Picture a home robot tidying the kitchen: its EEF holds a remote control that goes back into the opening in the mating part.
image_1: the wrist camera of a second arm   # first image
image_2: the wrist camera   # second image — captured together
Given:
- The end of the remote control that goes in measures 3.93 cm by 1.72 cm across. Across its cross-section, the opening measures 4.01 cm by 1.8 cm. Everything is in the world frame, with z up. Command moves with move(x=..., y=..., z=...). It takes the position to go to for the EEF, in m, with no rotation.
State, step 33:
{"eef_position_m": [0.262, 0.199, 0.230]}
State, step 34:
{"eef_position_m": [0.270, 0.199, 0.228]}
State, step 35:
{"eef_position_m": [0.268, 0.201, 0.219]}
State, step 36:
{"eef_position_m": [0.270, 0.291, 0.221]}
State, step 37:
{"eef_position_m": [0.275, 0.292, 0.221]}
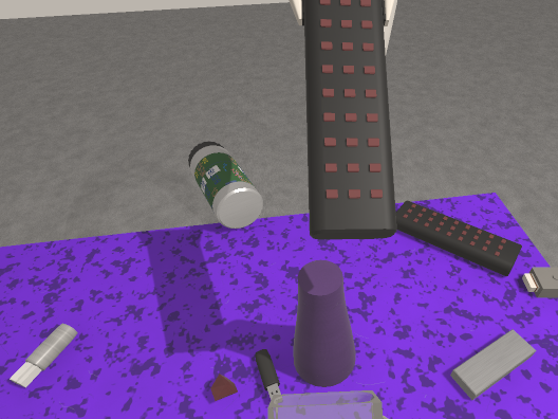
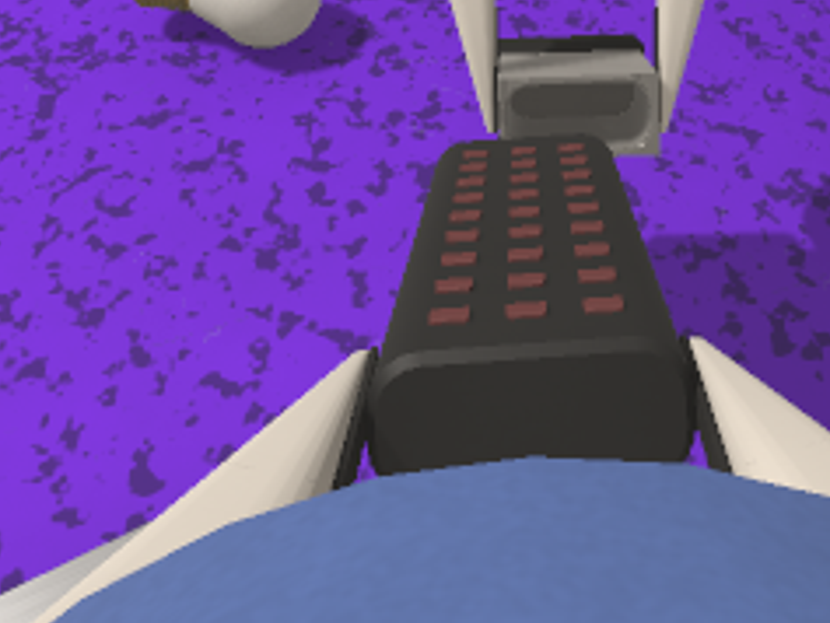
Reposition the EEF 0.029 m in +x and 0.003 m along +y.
move(x=0.304, y=0.295, z=0.221)
